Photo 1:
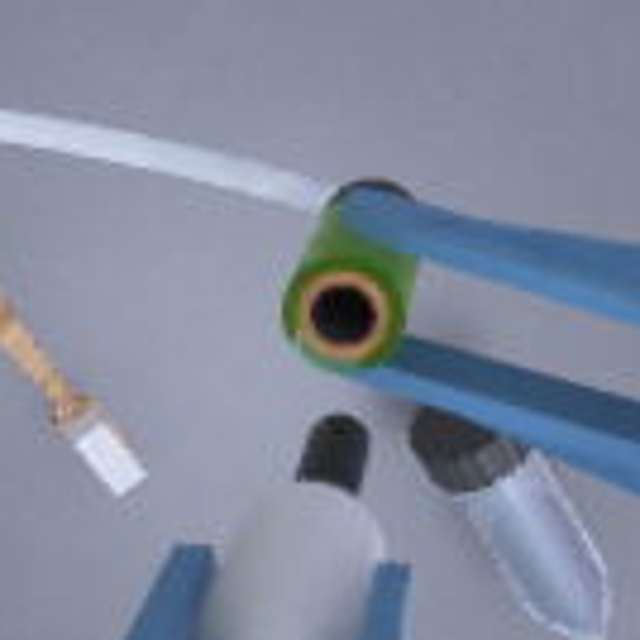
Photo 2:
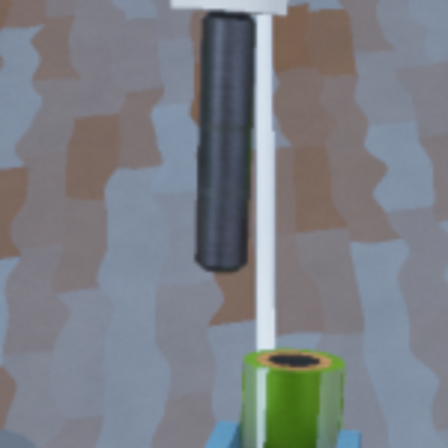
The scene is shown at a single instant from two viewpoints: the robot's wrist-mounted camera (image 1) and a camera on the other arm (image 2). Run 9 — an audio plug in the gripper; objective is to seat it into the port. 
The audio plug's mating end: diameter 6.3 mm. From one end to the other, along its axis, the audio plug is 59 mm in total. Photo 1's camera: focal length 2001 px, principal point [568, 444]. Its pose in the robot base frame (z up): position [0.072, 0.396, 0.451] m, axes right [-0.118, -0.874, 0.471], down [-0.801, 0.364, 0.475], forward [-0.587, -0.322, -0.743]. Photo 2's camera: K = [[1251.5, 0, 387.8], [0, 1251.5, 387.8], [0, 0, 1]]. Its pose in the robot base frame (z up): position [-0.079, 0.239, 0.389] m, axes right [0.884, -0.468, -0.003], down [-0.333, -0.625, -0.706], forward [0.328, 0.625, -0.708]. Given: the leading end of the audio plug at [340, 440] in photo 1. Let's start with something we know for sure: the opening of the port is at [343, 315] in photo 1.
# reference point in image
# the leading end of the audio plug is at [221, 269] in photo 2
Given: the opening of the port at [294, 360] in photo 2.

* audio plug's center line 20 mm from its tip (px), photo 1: [319, 511]
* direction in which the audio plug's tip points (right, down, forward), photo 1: [-0.02, -0.32, 0.95]
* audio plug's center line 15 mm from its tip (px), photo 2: [225, 143]
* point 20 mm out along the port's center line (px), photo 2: [302, 201]
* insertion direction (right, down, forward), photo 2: [-0.07, 0.96, 0.26]
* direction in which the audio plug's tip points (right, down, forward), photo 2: [-0.07, 0.96, 0.26]
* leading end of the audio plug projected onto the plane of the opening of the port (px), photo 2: [217, 362]
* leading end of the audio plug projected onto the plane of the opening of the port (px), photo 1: [350, 405]

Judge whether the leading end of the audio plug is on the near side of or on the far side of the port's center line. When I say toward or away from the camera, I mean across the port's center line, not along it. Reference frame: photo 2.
near side

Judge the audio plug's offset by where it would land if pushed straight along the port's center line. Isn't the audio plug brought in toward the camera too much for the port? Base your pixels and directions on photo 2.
Yes

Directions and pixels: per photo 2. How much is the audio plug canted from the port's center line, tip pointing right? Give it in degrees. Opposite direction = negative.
0

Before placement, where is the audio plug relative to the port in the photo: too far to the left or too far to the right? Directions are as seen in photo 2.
It's too far to the left.
